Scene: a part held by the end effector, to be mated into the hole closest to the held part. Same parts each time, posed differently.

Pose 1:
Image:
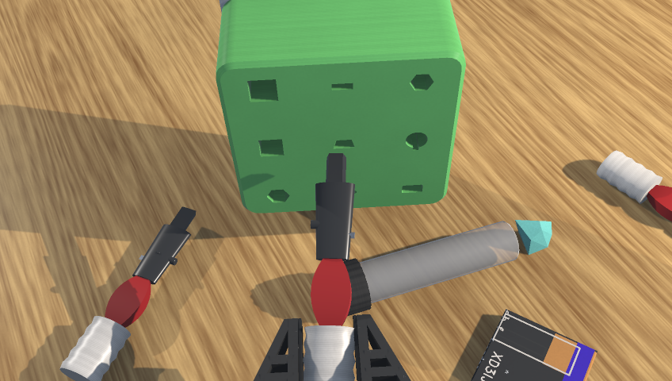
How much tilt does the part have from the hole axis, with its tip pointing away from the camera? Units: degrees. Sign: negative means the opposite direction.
-19
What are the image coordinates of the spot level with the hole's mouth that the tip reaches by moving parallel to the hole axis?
[335, 144]

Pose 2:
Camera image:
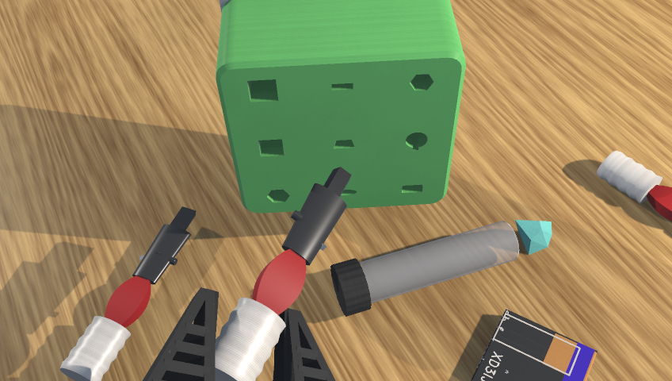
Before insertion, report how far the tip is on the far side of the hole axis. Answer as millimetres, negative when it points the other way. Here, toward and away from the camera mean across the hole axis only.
3.4
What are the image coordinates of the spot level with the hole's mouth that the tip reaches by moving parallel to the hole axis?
[342, 150]

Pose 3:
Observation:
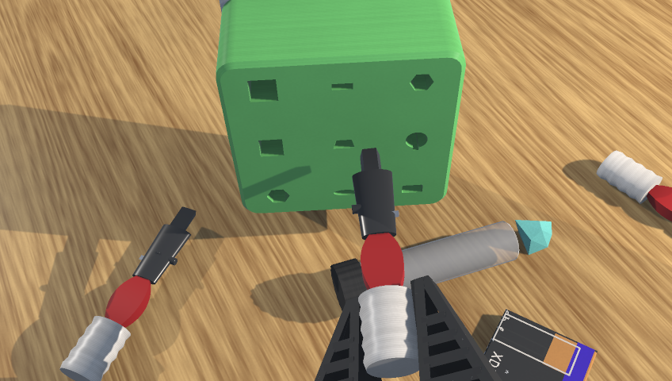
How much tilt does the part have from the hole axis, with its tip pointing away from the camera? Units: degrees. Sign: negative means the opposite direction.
2
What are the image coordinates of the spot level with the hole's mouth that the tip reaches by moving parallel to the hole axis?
[368, 142]

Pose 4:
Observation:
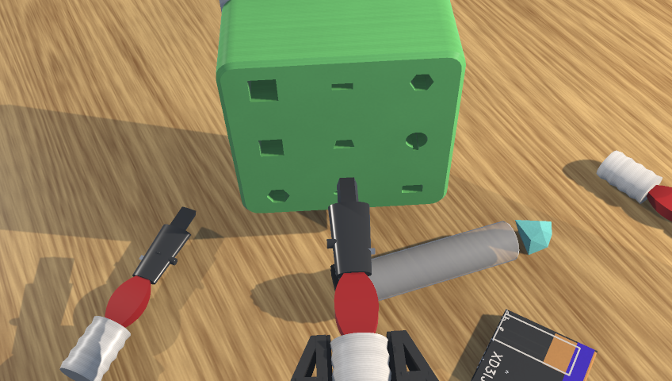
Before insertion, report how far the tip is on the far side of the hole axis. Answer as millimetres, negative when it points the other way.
0.0
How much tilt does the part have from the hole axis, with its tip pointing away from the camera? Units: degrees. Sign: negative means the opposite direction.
0
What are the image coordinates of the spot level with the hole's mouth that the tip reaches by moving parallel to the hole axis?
[344, 144]
